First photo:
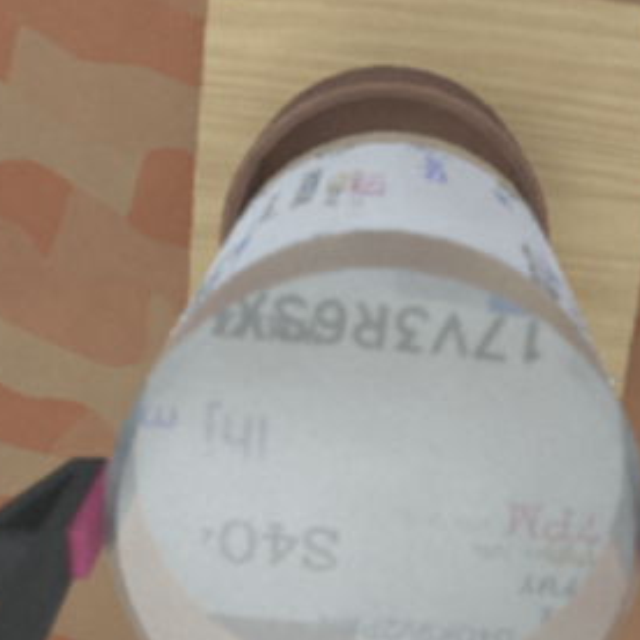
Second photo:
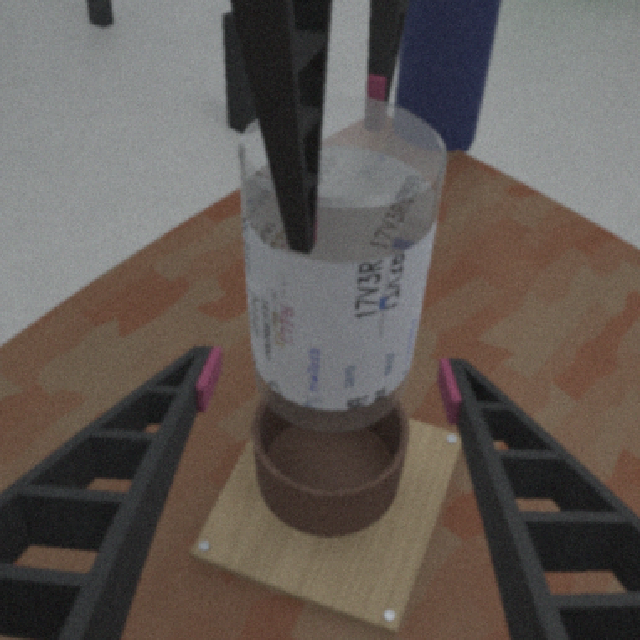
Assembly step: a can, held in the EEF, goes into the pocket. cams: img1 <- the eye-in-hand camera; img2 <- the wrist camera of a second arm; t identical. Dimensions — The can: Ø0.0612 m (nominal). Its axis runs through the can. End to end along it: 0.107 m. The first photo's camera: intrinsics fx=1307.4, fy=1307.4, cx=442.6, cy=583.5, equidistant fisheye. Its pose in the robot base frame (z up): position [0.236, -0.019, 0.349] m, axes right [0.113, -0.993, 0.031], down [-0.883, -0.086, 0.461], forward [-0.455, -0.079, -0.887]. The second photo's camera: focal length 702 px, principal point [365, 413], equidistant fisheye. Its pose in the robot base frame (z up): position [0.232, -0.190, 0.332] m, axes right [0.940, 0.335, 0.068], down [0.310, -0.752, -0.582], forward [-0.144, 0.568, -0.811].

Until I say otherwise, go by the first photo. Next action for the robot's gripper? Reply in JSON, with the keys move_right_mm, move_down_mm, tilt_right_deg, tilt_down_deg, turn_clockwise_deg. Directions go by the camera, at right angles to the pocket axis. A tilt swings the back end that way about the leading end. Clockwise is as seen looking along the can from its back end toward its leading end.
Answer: {"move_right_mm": -1.2, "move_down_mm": -0.6, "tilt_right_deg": 0, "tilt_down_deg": 0, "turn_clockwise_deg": 0}
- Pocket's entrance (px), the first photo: [384, 245]
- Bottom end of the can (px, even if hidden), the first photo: [388, 294]
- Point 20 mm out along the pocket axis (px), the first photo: [383, 267]
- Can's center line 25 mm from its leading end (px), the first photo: [386, 332]
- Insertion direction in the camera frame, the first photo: [-0.03, -0.46, 0.89]
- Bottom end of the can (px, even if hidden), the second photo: [331, 371]
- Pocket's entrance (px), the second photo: [330, 425]
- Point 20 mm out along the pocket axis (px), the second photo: [332, 398]
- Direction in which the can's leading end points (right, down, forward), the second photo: [-0.07, 0.59, 0.81]
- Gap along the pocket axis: 38.9 mm
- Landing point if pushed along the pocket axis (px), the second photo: [328, 427]
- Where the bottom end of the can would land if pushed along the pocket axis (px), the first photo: [389, 247]
